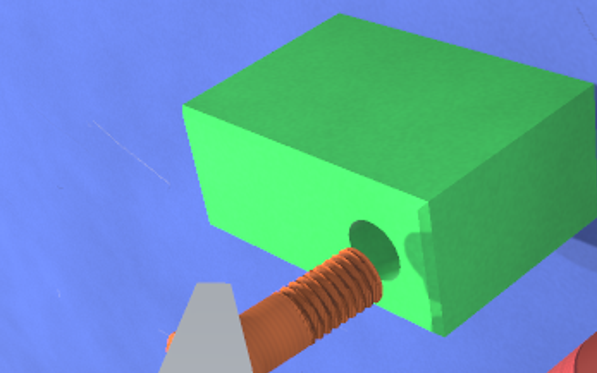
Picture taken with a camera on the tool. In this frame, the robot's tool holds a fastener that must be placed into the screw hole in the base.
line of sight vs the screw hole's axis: 57°
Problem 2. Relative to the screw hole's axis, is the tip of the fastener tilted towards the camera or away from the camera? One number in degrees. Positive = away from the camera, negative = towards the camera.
-7
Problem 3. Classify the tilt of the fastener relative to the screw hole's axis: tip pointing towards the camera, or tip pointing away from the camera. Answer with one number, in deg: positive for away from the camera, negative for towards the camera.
-7
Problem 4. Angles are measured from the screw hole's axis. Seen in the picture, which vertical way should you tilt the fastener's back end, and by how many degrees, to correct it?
Down, 3°
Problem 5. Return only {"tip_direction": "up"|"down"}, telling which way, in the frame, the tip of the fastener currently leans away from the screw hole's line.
{"tip_direction": "down"}
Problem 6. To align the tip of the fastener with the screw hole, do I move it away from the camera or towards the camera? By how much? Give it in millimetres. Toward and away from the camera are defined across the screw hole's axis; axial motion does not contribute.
away, 7.6 mm
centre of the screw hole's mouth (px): (374, 250)
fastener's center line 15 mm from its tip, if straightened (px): (276, 337)
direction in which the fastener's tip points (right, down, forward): [0.80, -0.50, 0.33]
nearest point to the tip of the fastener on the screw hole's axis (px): (331, 281)
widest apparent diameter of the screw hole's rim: 70 px
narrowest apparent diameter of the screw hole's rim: 38 px
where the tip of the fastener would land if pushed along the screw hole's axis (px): (407, 241)
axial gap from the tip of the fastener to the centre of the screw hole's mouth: 8.0 mm
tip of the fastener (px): (363, 273)
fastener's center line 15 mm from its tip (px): (267, 334)
